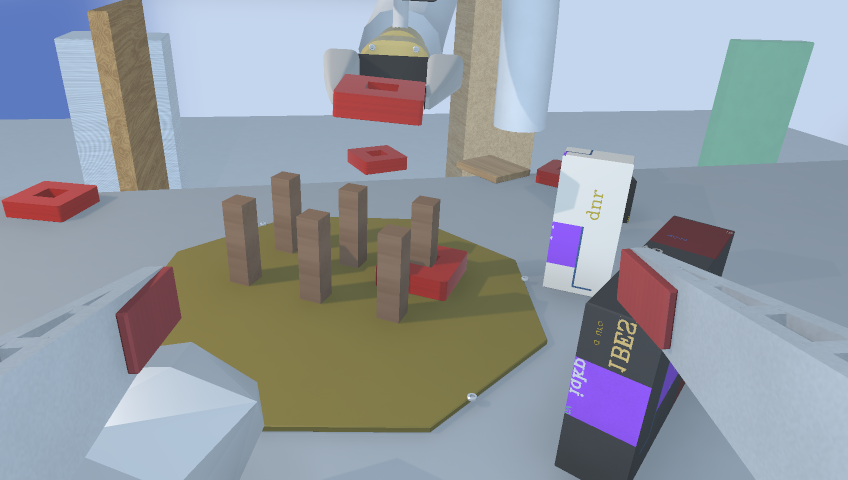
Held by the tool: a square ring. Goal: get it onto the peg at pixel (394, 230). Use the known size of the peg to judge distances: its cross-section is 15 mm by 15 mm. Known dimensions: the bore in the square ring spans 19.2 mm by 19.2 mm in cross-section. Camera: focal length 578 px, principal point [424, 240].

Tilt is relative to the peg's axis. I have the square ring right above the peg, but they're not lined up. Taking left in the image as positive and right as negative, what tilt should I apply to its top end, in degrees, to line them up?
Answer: 3°
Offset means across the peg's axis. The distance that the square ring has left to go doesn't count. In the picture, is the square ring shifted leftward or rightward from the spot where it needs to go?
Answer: It's shifted leftward.
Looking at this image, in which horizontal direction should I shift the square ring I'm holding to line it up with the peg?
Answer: To the right.
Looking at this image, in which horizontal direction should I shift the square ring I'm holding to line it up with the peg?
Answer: To the right.
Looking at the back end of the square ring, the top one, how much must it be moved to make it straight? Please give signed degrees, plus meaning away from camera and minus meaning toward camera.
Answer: +2°
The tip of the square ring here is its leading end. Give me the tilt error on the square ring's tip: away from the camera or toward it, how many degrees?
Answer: Away from the camera, 2°
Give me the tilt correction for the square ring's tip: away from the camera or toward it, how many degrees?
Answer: Toward the camera, 2°
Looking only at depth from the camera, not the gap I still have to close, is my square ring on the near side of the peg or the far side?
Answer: It's on the far side.
